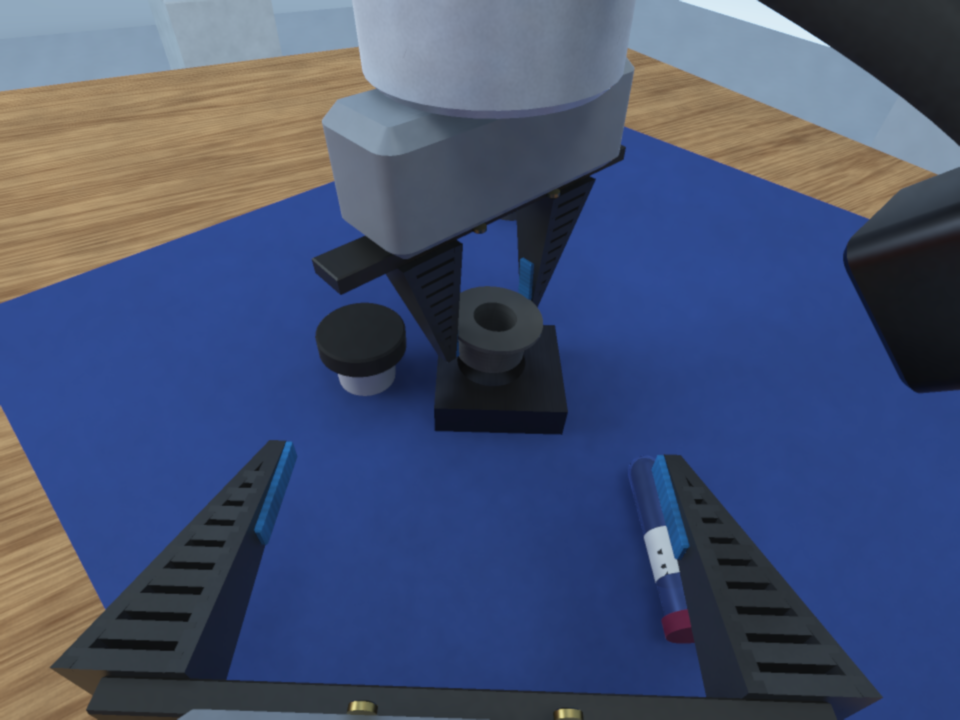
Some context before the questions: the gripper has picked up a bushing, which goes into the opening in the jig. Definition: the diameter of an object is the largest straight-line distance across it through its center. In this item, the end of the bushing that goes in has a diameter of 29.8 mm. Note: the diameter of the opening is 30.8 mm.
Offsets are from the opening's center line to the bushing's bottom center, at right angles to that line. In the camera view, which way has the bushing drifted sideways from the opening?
To the left
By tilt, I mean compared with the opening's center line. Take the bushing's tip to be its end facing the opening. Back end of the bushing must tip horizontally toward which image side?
Left
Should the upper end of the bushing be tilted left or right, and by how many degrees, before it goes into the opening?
Left, 4.1 degrees
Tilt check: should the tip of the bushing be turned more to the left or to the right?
right
